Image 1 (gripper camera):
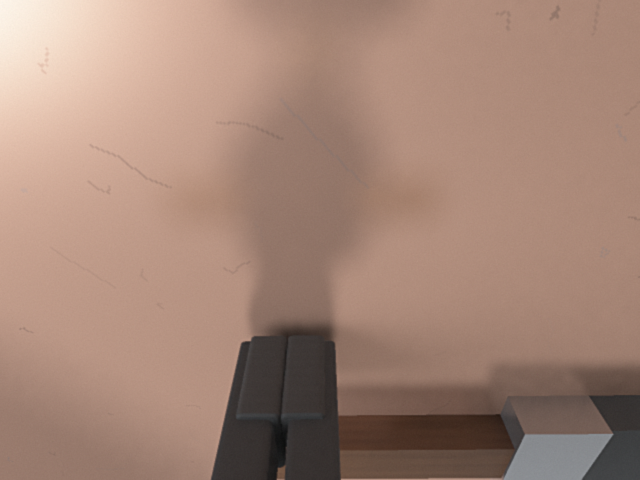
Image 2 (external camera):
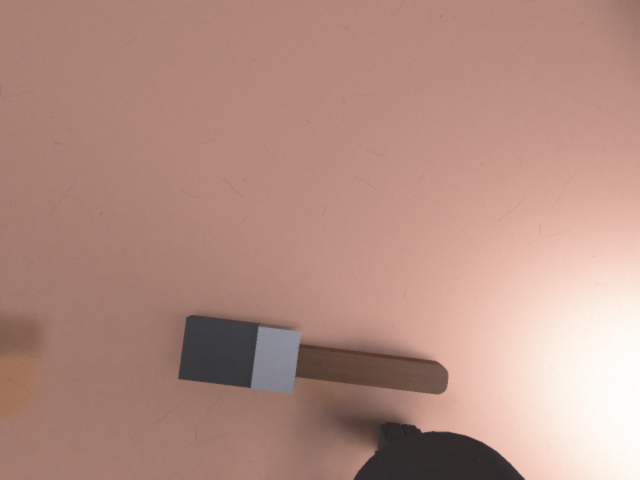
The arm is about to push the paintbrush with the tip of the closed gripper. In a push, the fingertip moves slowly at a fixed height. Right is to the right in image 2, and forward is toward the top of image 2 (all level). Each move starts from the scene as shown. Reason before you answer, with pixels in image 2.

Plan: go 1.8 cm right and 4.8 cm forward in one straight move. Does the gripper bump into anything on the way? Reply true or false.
Path of the gripper's tip: (398, 441) to (426, 363)
Height above the table: 0.5 cm to 0.5 cm
After 2.3 cm, a finger hits the paintbrush at (426, 390).
Answer: true

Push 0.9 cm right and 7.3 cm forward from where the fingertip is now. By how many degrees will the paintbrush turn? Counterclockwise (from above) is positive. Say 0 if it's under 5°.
Center of mass: (295, 359)
Path: (398, 441) to (412, 324)
Looking along the push, its line passes 7.0 cm right of the center of mass.
Pushing on the right turns it counterclockwise.
Answer: 28
